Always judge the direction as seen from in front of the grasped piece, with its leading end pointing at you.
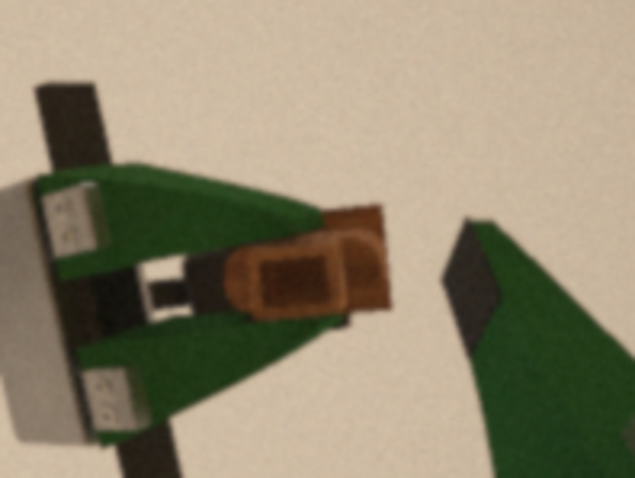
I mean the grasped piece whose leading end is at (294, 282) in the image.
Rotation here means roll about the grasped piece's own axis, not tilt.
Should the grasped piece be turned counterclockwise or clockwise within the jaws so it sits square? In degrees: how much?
Counterclockwise, 6°
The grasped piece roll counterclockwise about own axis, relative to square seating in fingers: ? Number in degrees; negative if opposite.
-6
